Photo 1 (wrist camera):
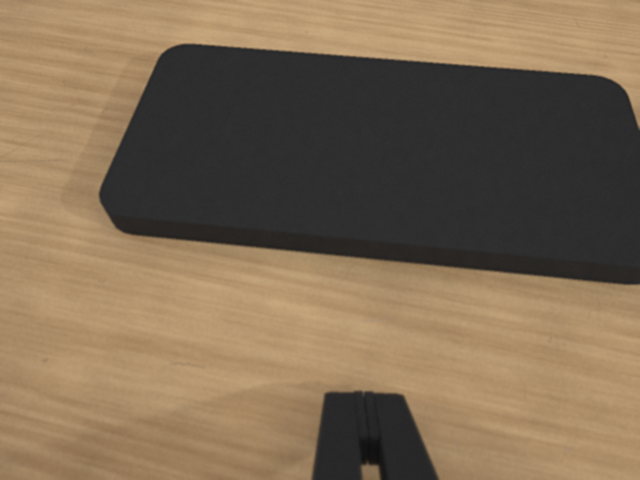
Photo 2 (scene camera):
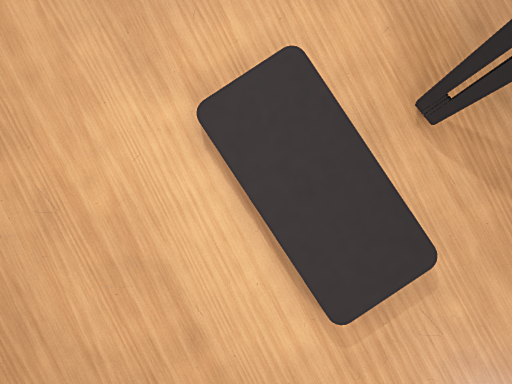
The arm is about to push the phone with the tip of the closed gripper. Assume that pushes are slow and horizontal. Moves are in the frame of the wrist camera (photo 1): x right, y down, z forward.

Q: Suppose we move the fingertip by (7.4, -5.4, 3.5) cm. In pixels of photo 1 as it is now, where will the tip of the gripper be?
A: (597, 187)

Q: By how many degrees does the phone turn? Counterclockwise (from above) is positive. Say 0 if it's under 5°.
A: 19

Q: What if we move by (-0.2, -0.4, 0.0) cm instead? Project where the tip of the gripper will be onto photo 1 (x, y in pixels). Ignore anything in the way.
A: (354, 385)

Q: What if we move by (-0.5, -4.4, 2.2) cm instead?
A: (337, 217)

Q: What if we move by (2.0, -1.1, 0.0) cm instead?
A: (449, 357)

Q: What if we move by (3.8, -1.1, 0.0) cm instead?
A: (528, 355)
